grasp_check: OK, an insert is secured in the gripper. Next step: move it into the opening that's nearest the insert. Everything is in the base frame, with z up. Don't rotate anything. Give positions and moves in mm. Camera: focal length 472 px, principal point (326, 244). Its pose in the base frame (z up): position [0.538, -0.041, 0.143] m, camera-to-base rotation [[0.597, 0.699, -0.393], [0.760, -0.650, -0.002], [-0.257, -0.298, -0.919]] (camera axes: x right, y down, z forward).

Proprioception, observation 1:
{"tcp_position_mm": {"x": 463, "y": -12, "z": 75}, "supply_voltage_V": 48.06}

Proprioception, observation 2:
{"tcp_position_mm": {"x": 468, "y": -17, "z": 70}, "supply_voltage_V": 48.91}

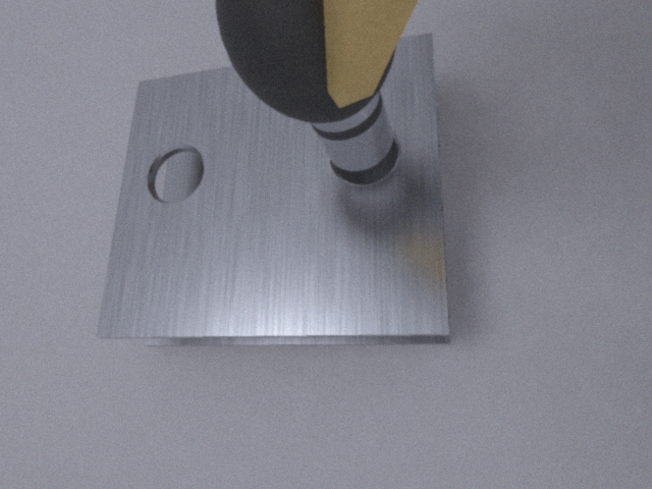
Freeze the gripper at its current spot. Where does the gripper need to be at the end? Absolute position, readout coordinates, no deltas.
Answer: {"x": 468, "y": -17, "z": 70}

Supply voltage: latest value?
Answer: 48.91 V

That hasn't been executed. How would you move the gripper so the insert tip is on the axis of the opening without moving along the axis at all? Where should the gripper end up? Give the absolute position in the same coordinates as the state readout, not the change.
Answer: {"x": 468, "y": -17, "z": 70}

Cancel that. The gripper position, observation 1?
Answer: {"x": 463, "y": -12, "z": 75}
